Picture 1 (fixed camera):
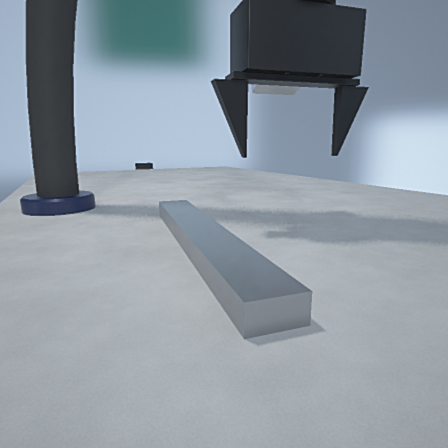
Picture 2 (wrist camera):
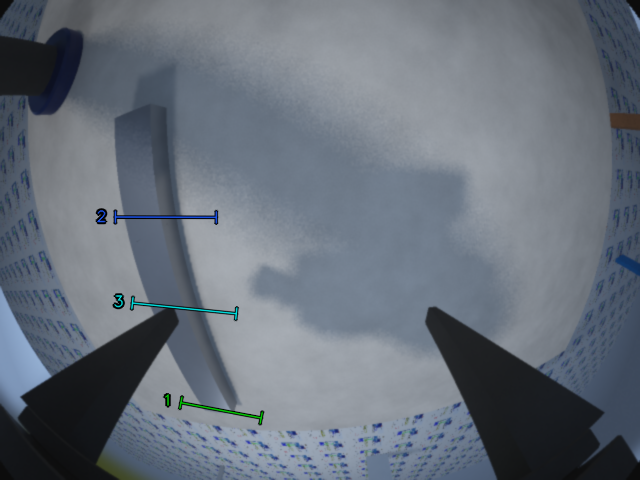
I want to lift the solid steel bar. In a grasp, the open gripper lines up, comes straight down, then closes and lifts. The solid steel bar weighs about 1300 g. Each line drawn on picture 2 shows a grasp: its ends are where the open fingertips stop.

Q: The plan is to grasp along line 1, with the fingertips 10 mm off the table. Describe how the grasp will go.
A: The fingers miss it, and close on air.
